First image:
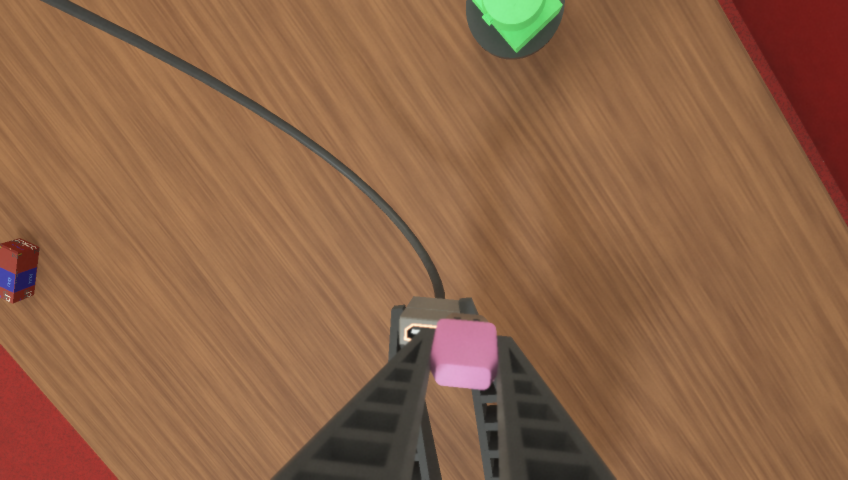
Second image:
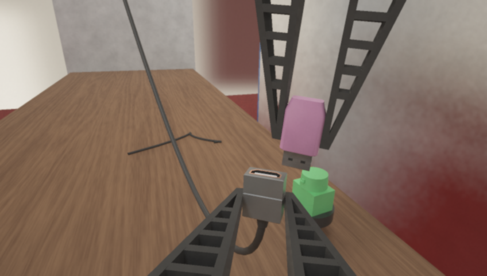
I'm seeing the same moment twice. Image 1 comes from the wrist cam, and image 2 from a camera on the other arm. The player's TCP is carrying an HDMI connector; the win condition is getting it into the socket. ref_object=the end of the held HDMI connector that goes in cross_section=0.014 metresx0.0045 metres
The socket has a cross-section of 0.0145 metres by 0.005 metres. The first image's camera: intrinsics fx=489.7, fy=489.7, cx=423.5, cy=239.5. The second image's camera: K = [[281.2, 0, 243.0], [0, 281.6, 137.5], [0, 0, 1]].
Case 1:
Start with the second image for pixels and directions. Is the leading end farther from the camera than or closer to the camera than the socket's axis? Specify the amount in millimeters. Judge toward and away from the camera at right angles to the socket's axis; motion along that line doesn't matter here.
farther, 5 mm
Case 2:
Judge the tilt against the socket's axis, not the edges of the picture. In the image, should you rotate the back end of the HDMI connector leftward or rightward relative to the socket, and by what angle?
Leftward, 4°
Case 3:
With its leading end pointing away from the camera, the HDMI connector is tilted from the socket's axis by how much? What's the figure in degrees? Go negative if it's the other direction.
5
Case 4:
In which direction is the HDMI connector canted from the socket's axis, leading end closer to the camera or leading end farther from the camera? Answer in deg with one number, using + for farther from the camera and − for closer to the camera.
5
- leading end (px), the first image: (466, 319)
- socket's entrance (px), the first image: (427, 333)
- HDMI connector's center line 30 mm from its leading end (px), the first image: (463, 367)
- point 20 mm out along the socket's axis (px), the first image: (415, 358)
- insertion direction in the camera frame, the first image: [0.19, -0.20, 0.96]
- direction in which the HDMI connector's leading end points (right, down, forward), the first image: [0.11, -0.27, 0.96]
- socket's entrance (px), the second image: (265, 173)
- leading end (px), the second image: (295, 166)
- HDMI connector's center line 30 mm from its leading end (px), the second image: (306, 109)
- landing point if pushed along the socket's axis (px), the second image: (295, 171)
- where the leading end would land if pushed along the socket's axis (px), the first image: (467, 316)
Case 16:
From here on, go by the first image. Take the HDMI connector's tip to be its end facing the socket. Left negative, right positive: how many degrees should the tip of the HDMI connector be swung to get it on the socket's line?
5°
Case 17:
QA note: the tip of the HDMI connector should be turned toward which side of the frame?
Right
